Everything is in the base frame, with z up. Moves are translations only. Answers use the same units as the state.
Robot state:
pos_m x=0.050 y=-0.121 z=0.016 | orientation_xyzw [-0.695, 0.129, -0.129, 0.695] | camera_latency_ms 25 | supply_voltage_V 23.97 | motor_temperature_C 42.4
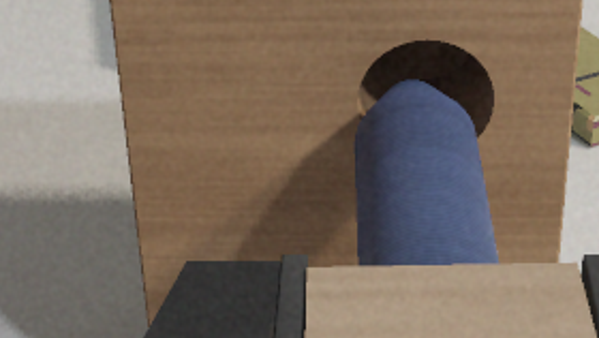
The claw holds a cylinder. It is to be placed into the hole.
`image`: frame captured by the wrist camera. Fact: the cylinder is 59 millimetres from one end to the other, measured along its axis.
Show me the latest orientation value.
[-0.695, 0.129, -0.129, 0.695]
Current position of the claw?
x=0.050 y=-0.121 z=0.016
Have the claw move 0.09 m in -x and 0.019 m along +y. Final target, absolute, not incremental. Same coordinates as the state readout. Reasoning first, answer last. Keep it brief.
Now at x=0.050 y=-0.121 z=0.016
Move by x=-0.090 y=0.019 z=0.000
x: 0.050 - 0.090 = -0.040
y: -0.121 + 0.019 = -0.102
z: 0.016 + 0.000 = 0.016
=> x=-0.040 y=-0.102 z=0.016
